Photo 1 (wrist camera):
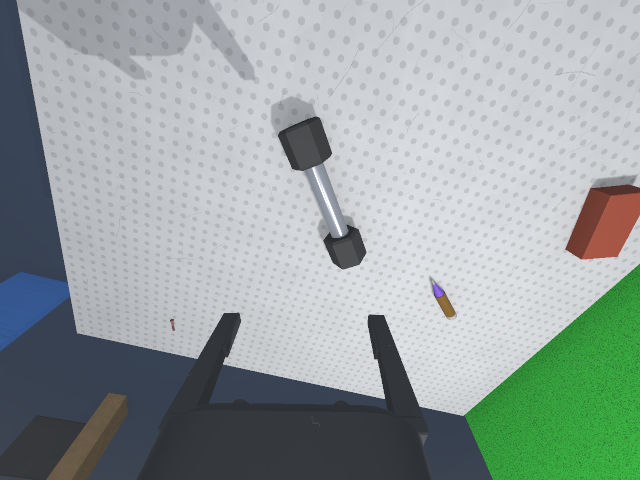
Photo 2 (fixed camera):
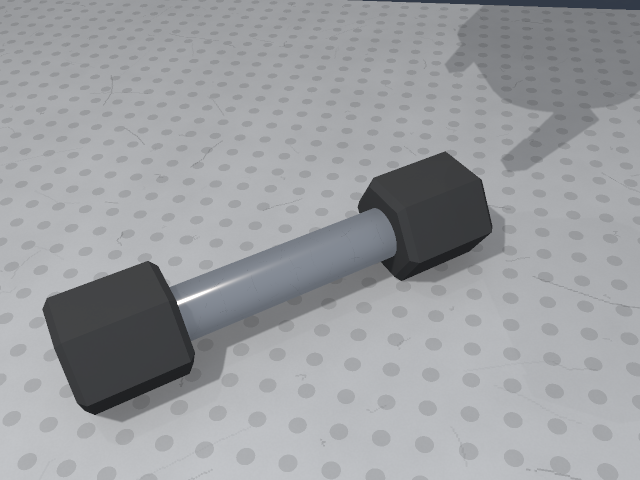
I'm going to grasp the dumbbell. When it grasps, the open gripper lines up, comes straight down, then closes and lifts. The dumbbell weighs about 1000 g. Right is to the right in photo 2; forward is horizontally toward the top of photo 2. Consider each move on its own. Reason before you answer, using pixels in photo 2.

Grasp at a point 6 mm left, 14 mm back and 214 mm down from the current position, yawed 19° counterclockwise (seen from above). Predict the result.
Open fingertips: (248, 239) and (313, 343)
Their height above the table: 11 mm
Way in: clear.
The fingers overlap it by 23 mm from their tips.
Width at the pads: 23 mm
Once gripped, the pads press on it head-on.
Weight: about 1000 g
Center of mass: (285, 271), 3 mm horizontally from the middle of where it's gripped
The pads can hold that.
Answer: It's held firmly, and lifts cleanly.

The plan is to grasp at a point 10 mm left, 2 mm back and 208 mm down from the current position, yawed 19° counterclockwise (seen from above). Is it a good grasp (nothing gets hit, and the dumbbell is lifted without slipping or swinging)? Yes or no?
Open fingertips: (241, 214) and (304, 311)
Their height above the table: 16 mm
Way in: clear.
The fingers overlap it by 18 mm from their tips.
Width at the pads: 23 mm
Once gripped, the pads press on it head-on.
Weight: about 1000 g
Center of mass: (285, 271), 1 mm horizontally from the middle of where it's gripped
The pads can hold that.
Answer: Yes

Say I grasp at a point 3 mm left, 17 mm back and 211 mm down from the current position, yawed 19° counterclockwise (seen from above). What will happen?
Open fingertips: (254, 237) and (322, 343)
Their height above the table: 14 mm
Way in: clear.
The fingers overlap it by 21 mm from their tips.
Width at the pads: 23 mm
Once gripped, the pads press on it head-on.
Weight: about 1000 g
Center of mass: (285, 271), 1 mm horizontally from the middle of where it's gripped
The pads can hold that.
Answer: It's held firmly, and lifts cleanly.

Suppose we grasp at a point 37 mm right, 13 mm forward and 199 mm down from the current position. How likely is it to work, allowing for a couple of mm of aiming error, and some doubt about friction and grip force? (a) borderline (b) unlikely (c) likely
Open fingertips: (357, 172) and (387, 273)
Their height above the table: 26 mm
Way in: clear.
The fingers overlap it by 19 mm from their tips.
They meet a corner or a slope.
That's too steep for friction to hold.
Answer: b

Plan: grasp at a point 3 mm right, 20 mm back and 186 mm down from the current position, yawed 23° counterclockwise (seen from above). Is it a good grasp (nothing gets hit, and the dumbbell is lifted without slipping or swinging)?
Open fingertips: (254, 201) and (340, 302)
Their height above the table: 39 mm
Way in: clear.
Between the pads: nothing. They close 5 mm short of it.
Answer: No

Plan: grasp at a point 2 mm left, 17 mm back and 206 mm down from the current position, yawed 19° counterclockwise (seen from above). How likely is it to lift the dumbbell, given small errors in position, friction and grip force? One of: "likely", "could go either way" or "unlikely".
Open fingertips: (254, 229) and (322, 334)
Their height above the table: 19 mm
Way in: clear.
The fingers overlap it by 15 mm from their tips.
Width at the pads: 23 mm
Once gripped, the pads press on it head-on.
Weight: about 1000 g
Center of mass: (285, 271), 0 mm horizontally from the middle of where it's gripped
The pads can hold that.
Answer: likely
